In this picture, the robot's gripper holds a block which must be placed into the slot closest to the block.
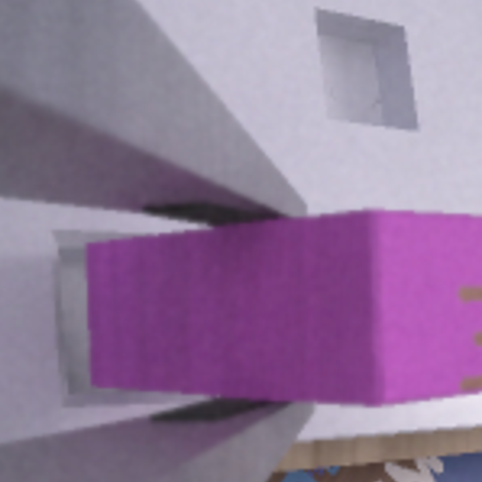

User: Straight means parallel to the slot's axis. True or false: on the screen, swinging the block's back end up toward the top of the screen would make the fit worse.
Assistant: False
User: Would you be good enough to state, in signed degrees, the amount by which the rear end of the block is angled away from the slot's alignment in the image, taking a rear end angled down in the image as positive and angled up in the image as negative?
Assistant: +11°
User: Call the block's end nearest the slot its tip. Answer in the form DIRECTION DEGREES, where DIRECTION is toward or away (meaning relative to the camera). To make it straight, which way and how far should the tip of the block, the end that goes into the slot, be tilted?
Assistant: away 4
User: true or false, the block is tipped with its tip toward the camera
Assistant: true
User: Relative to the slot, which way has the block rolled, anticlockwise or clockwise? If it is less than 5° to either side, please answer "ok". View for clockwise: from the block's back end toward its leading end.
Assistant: ok
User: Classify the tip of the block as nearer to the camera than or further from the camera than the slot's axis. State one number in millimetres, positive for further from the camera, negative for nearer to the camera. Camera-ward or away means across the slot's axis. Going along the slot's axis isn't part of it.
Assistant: 0
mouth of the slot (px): (135,317)
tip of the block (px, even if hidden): (144,312)
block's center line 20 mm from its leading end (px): (251,310)
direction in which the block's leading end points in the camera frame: [-0.65, 0.01, 0.76]
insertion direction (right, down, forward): [-0.54, 0.17, 0.82]
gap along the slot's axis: 3 mm
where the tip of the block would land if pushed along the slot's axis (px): (132,317)
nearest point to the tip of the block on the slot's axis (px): (147,313)
